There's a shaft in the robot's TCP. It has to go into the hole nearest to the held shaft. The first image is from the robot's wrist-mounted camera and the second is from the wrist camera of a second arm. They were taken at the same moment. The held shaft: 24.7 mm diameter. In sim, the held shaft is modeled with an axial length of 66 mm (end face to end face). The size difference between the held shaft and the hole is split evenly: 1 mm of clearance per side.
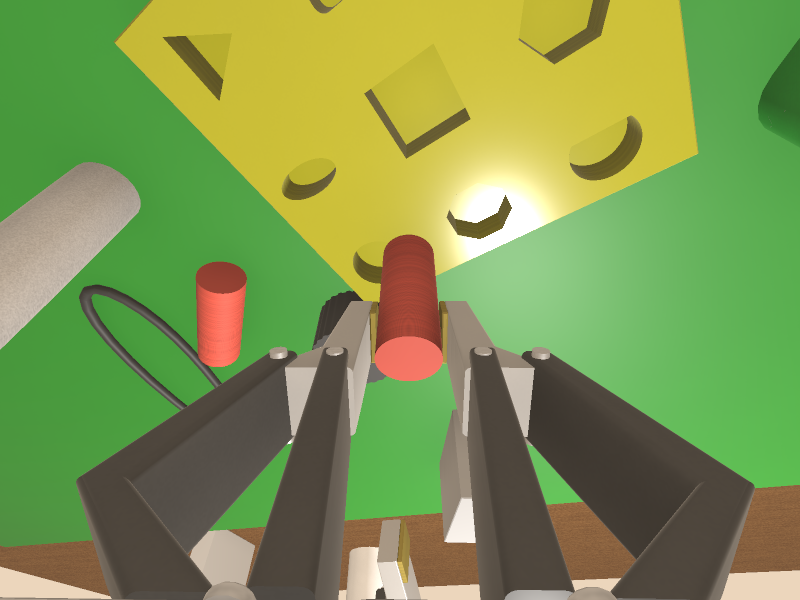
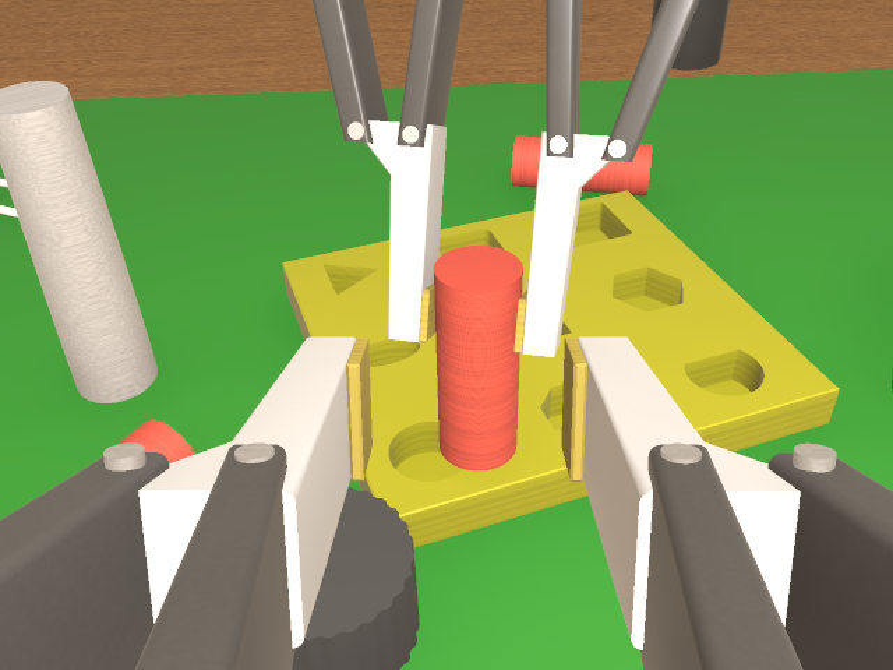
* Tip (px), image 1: [408, 256]
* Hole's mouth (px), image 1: [379, 263]
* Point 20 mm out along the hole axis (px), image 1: [377, 290]
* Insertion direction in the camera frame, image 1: [0.01, -0.69, 0.73]
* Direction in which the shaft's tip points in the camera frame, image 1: [0.02, -0.66, 0.76]
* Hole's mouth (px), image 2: [430, 450]
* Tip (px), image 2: [477, 443]
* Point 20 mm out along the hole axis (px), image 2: [428, 403]
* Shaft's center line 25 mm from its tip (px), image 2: [478, 382]
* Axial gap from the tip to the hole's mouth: 0.7 mm
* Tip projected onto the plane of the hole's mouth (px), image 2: [477, 445]
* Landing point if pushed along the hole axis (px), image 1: [408, 255]
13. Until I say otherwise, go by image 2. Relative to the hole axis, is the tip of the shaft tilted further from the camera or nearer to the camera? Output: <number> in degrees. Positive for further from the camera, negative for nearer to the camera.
-2
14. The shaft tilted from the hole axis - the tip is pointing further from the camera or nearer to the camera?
Nearer
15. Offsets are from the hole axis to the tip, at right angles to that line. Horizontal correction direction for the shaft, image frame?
left
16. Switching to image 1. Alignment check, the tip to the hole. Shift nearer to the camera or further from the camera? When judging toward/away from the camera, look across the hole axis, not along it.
Further
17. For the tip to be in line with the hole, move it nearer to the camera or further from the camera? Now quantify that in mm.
Further, 5.7 mm
